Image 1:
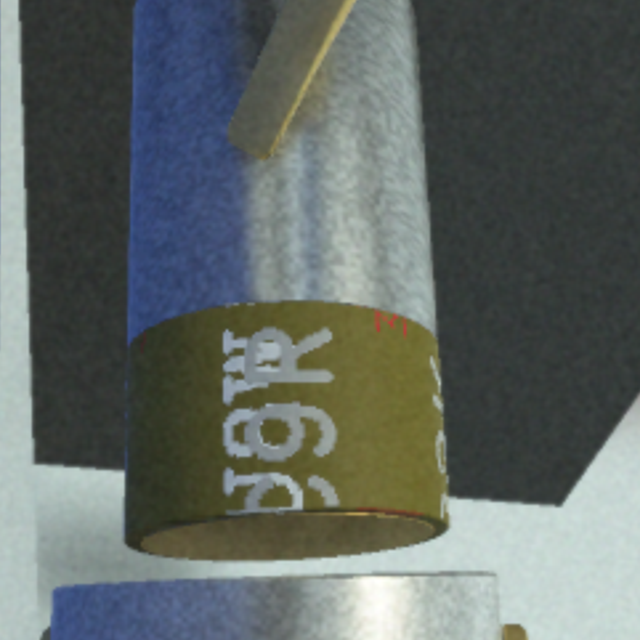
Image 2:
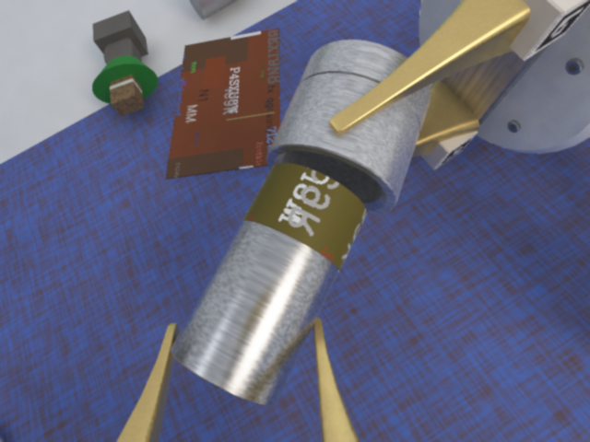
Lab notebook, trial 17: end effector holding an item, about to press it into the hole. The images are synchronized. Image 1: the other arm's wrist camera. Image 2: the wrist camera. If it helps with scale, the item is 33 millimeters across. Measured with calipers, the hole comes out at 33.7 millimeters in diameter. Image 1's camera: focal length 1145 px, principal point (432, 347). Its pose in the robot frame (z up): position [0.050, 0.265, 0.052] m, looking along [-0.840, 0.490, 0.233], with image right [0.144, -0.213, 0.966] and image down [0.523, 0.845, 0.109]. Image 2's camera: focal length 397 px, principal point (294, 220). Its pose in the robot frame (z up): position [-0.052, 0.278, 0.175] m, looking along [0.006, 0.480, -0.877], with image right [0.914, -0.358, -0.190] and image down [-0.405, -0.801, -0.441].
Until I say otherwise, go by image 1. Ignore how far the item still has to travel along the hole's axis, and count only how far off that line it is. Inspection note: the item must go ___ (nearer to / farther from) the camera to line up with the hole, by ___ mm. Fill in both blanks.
Nearer to, 2 mm
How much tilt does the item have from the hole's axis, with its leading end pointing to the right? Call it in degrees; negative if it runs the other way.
1
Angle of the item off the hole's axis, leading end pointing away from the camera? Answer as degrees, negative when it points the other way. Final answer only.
-6
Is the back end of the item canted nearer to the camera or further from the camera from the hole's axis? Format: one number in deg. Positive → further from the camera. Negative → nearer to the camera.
6
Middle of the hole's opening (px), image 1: (281, 580)
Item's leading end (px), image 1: (289, 540)
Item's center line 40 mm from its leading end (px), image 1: (281, 186)
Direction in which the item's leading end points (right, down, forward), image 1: [0.06, 0.95, -0.31]
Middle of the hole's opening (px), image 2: (329, 184)
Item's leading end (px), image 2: (318, 192)
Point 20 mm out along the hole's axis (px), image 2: (307, 241)
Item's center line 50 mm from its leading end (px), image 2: (241, 339)
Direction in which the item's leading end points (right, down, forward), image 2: [0.45, -0.86, 0.23]
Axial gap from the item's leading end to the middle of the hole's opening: 4 mm
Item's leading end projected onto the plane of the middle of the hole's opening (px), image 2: (322, 181)
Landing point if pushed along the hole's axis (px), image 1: (290, 580)
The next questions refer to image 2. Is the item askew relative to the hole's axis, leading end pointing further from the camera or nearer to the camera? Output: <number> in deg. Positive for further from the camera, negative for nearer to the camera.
-2
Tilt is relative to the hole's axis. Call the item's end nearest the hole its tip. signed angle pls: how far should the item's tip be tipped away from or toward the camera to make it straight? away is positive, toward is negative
+2°
